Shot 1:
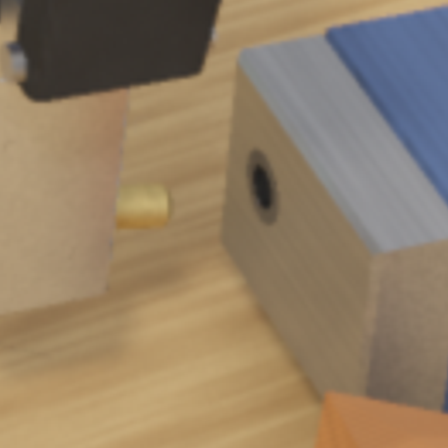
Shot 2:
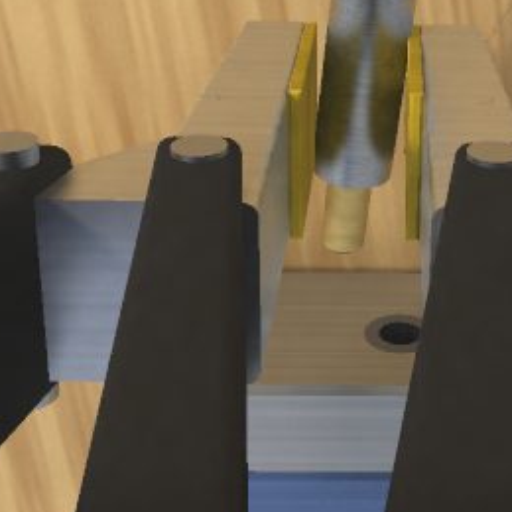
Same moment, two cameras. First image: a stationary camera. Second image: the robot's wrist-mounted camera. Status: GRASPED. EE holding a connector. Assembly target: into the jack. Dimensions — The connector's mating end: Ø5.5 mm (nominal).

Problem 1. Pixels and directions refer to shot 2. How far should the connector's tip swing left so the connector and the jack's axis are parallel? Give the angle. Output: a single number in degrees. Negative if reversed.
-6.7
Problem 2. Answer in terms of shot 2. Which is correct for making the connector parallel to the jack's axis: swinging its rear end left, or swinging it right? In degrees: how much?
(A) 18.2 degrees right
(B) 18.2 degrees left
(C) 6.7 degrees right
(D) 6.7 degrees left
D
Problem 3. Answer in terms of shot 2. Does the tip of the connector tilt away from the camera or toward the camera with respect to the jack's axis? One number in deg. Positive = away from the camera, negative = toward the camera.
5.2
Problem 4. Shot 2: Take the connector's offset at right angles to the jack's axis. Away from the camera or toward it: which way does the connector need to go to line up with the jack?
away
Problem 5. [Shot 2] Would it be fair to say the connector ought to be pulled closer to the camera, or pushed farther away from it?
pushed
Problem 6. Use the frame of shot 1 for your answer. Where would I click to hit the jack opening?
[262, 187]
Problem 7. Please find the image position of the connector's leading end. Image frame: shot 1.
[167, 204]
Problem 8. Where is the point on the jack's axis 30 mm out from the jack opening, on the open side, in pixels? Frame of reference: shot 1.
[38, 233]
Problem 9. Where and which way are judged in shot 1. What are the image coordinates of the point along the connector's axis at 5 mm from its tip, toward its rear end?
[128, 206]
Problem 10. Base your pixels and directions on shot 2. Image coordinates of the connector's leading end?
[341, 246]
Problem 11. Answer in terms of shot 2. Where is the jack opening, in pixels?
[400, 333]
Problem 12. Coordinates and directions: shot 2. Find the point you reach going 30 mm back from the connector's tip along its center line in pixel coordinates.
[370, 23]
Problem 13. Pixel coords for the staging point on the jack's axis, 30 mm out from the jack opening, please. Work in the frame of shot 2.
[403, 126]
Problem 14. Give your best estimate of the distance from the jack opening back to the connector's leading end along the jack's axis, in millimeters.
16.5 mm
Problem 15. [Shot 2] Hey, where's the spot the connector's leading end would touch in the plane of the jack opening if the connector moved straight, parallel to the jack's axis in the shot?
[341, 361]
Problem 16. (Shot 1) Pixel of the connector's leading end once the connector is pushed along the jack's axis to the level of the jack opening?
[291, 179]
